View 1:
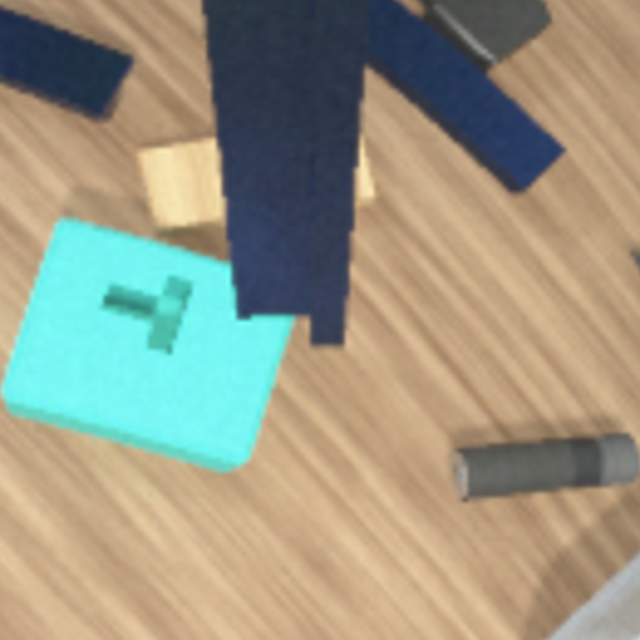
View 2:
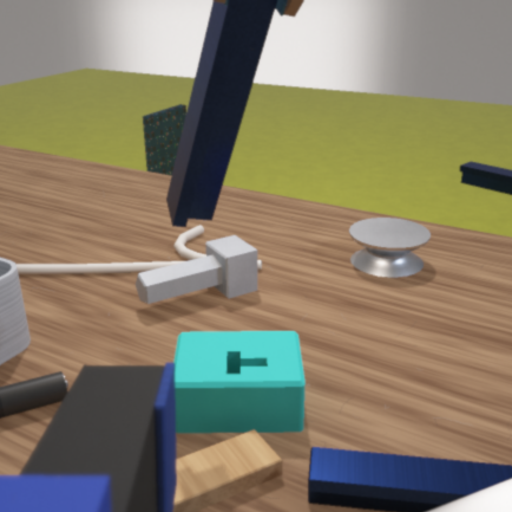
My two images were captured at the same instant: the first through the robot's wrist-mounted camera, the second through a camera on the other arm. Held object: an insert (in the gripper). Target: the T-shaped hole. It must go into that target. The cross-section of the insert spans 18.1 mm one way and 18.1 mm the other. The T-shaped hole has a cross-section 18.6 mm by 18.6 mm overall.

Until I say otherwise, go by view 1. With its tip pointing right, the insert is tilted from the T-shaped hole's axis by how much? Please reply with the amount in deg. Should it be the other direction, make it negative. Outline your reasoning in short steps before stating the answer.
Tip at (290, 304)
50 mm back along its center line: (286, 121)
If it were straight, that would be at (368, 223)
The difference has a component of 75.0 px left
At about 7.57 px/mm, that's 75.0 / 7.57 = 9.9 mm
Its upper end leans asin(9.9 / 50) = 11° that way, so its tip points right
Answer: 11
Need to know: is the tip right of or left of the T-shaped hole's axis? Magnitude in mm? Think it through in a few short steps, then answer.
Tip at (290, 304), T-shaped hole at (144, 306)
Gap along the axis ≈ 68.2 mm
Pushed straight in, it lands at (230, 369)
Its miss has a component of 86.6 px right
Scale that way ≈ 4.4 px/mm
Offset = 86.6 / 4.4 = 19.7 mm
Answer: 19.7 mm right
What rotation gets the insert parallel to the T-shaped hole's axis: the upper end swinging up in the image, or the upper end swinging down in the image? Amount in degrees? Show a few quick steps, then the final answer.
Tip at (290, 304)
50 mm back along its center line: (286, 121)
If it were straight, that would be at (368, 223)
The difference has a component of 104.8 px up in the image
At about 6.79 px/mm, that's 104.8 / 6.79 = 15.4 mm
Its upper end leans asin(15.4 / 50) = 18° that way, so its tip points down in the image
Answer: 18° down
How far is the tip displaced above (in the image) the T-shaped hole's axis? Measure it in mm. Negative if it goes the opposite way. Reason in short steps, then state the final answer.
Tip at (290, 304), T-shaped hole at (144, 306)
Gap along the axis ≈ 68.2 mm
Pushed straight in, it lands at (230, 369)
Its miss has a component of 62.0 px down in the image
Scale that way ≈ 4.16 px/mm
Offset = 62.0 / 4.16 = 14.9 mm
Answer: -14.9
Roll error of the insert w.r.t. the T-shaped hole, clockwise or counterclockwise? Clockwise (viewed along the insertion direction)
counterclockwise
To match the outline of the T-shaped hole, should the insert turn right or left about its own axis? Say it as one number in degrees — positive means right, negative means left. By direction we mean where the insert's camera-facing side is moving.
-15
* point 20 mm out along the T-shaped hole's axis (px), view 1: (151, 286)
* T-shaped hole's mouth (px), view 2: (246, 362)
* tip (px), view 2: (189, 215)
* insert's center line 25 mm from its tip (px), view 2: (203, 165)
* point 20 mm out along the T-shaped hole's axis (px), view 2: (246, 324)
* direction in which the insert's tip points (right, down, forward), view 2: [-0.26, 0.73, 0.64]
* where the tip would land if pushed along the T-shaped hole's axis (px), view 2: (197, 352)
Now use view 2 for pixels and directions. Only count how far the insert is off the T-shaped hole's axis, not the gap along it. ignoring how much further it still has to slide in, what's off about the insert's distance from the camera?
it's too far
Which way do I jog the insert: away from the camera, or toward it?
toward
